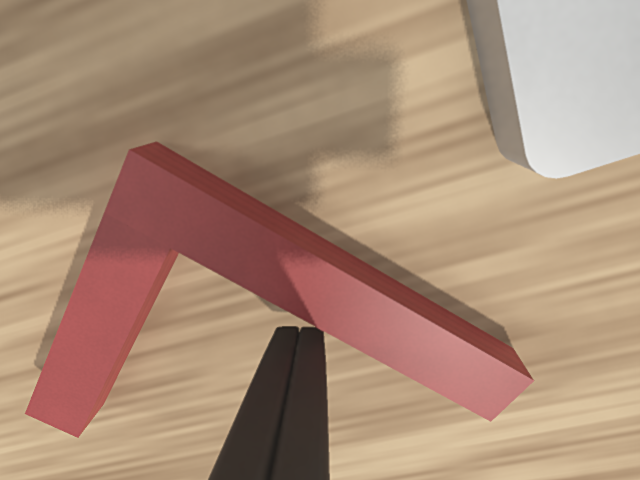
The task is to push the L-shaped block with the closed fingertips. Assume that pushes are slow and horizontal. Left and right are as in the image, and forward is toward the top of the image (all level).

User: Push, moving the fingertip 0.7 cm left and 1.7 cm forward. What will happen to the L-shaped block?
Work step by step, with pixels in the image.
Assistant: The push goes from (300, 333) to (267, 267).
In the image, it goes mostly up.
The center of mass is at (236, 303).
The push's line passes right of the center of mass.
Pushing up, right of the center of mass, turns it counterclockwise.
Answer: It slides, and turns counterclockwise by about 10° (seen from above).
